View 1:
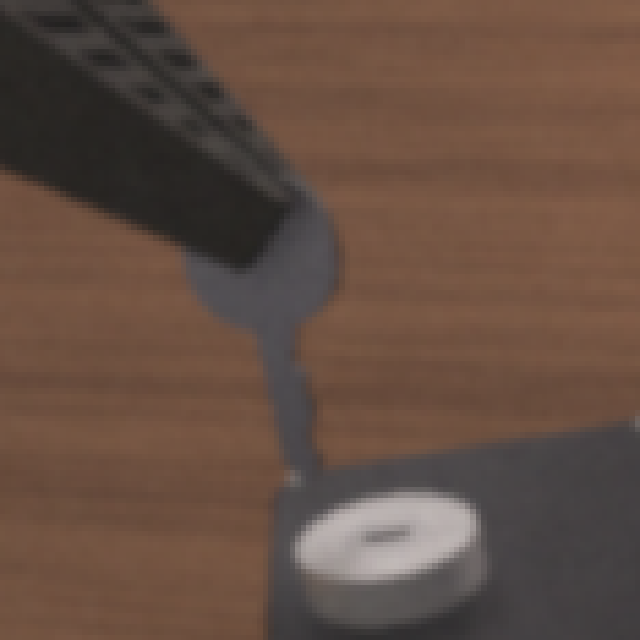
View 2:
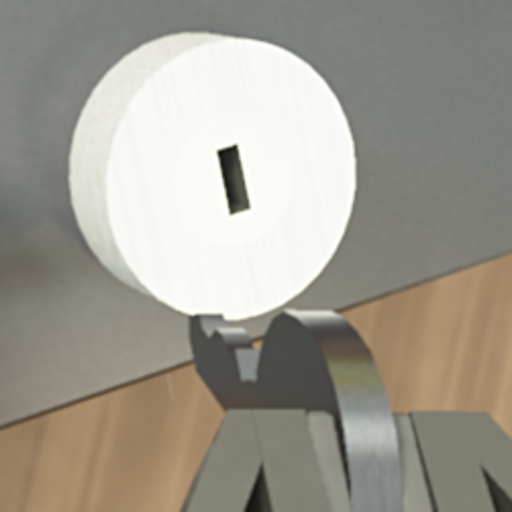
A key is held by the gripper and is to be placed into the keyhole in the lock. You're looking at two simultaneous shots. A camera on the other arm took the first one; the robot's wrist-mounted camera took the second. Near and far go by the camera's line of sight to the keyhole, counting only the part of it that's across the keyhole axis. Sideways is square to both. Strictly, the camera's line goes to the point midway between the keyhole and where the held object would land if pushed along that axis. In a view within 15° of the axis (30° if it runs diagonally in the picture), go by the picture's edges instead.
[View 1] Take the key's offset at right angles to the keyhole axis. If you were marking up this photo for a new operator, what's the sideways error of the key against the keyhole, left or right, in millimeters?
Left, 9 mm

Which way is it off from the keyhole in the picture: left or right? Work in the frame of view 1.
Left

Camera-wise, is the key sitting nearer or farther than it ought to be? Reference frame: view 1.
farther

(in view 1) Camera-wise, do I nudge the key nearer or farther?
nearer

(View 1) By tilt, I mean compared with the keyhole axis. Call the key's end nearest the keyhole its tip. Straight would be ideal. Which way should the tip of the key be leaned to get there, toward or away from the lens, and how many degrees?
Away from the lens, 16.0°

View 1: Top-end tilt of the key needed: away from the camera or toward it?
The top end needs tilting 16.0° toward the camera.
